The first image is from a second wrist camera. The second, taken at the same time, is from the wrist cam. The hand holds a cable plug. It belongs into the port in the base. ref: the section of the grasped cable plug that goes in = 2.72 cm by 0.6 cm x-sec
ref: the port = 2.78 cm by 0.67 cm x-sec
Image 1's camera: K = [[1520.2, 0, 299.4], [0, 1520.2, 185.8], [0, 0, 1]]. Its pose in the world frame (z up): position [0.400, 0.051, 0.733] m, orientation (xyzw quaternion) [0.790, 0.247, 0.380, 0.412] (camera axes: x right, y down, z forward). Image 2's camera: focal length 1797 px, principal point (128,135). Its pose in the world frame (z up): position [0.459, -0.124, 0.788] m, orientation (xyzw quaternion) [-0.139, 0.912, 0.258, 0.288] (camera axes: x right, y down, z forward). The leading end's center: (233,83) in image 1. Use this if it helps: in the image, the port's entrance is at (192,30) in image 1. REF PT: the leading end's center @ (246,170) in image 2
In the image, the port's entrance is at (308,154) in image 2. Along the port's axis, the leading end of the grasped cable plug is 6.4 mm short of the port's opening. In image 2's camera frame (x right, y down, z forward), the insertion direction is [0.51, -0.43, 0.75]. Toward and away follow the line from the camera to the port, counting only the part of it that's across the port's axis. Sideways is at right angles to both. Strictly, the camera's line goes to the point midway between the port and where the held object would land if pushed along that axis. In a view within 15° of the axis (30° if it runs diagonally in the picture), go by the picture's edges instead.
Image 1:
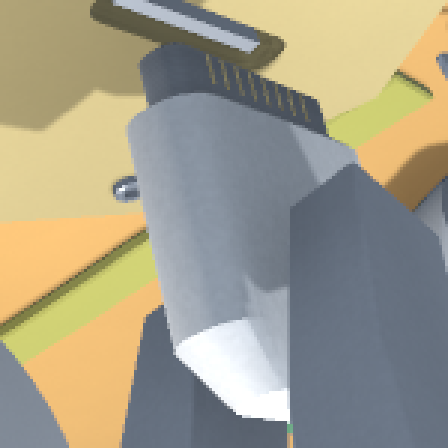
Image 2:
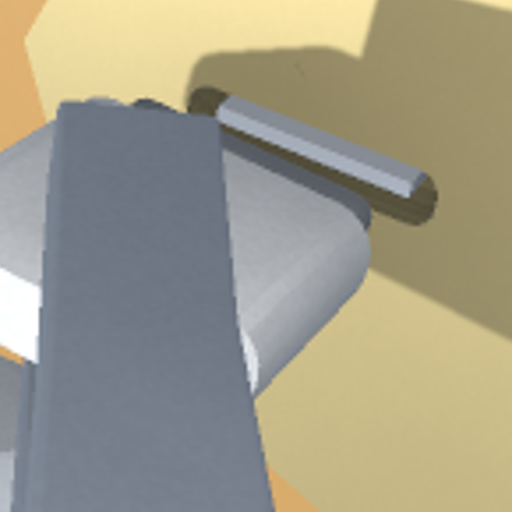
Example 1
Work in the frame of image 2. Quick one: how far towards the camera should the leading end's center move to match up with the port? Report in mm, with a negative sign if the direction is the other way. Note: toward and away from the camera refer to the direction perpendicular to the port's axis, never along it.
2
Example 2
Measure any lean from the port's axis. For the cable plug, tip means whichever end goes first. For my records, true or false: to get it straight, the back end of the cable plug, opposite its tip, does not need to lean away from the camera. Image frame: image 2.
False
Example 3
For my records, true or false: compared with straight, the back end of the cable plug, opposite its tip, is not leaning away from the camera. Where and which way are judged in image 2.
True
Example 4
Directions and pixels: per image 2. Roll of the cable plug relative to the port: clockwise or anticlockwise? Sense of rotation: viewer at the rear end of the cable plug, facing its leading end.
clockwise
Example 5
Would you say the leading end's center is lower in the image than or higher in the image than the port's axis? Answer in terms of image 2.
higher
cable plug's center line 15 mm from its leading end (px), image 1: (264,205)
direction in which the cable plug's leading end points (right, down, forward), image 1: [-0.24, -0.88, 0.40]
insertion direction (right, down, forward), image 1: [-0.33, -0.83, 0.46]
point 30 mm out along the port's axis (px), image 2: (160,304)
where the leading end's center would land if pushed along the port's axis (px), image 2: (275,142)
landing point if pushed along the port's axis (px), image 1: (215,37)
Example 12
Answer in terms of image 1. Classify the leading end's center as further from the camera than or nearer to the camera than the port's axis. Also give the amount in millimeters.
3 mm further
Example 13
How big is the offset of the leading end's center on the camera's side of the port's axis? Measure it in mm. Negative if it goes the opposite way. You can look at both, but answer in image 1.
-3
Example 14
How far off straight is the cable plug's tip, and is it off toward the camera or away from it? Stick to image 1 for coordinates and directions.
3°, toward the camera
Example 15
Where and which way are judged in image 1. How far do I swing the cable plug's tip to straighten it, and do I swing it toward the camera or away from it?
3°, away from the camera
